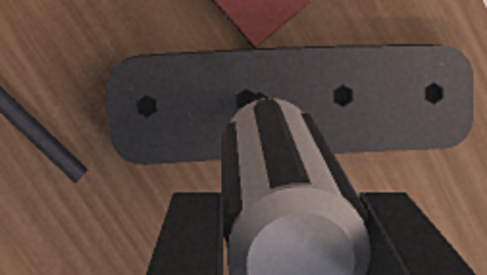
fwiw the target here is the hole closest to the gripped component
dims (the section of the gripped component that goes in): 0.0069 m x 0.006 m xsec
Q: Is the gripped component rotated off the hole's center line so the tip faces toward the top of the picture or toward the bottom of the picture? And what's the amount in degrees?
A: 4° up

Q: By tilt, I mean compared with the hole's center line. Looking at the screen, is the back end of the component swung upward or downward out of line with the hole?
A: downward

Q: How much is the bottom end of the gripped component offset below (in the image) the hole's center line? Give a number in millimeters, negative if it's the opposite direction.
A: -0.1
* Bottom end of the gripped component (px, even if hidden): x=259, y=102
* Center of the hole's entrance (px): x=245, y=100
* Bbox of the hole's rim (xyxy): [236, 90, 255, 110]
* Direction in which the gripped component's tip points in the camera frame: [0.05, -0.36, 0.93]
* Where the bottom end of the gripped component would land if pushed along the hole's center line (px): x=256, y=99
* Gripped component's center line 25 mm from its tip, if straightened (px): x=270, y=111
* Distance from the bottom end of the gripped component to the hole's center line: 3.5 mm
